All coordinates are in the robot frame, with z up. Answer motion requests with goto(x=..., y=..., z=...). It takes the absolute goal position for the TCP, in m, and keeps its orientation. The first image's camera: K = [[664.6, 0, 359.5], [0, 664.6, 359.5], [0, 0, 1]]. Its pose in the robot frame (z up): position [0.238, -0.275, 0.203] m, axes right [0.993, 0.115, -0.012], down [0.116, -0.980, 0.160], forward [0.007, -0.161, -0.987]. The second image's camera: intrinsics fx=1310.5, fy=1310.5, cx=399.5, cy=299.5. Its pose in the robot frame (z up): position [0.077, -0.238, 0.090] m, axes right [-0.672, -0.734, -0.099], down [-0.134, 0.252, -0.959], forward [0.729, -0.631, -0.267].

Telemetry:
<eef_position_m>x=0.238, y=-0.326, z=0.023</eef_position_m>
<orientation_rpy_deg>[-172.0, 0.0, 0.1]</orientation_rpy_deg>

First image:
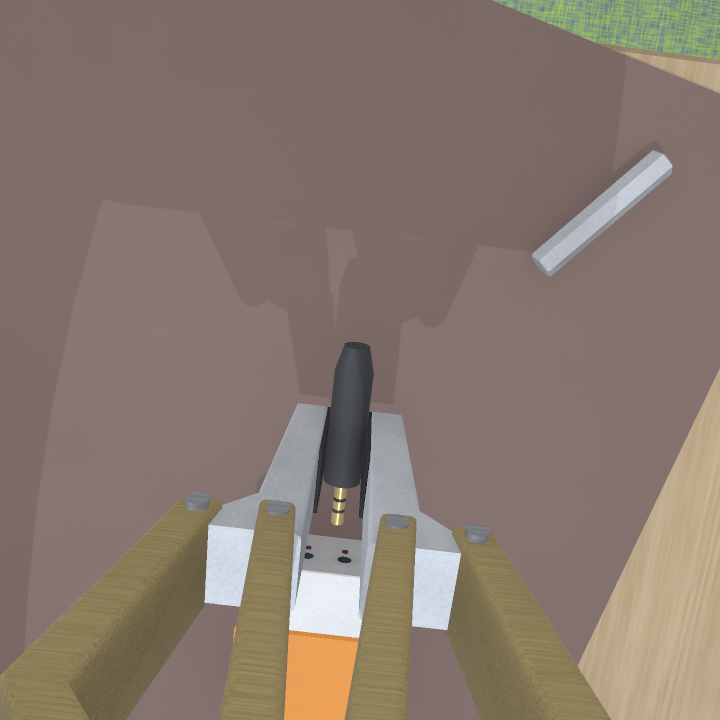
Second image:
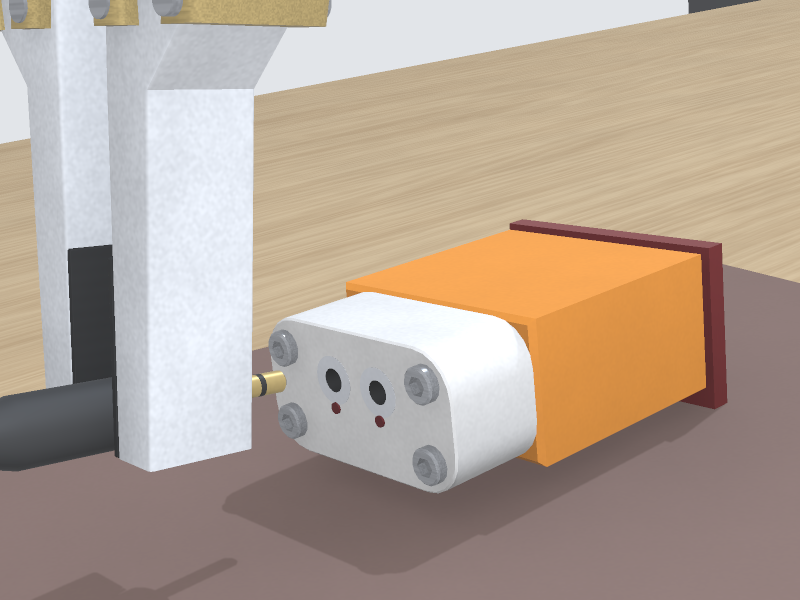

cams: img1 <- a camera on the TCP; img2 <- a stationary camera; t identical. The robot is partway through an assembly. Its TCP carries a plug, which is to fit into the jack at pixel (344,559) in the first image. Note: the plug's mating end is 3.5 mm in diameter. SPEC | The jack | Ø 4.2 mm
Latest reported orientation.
[-172.0, 0.0, 0.1]

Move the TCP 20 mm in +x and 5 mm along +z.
goto(x=0.258, y=-0.326, z=0.028)

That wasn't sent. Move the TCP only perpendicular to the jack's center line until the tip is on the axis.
goto(x=0.241, y=-0.326, z=0.018)
